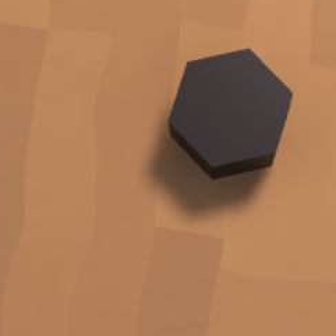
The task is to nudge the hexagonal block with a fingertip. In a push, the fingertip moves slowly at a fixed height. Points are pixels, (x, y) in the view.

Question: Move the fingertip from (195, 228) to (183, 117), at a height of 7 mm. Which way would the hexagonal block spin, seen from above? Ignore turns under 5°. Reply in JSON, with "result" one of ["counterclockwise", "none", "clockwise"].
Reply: {"result": "clockwise"}
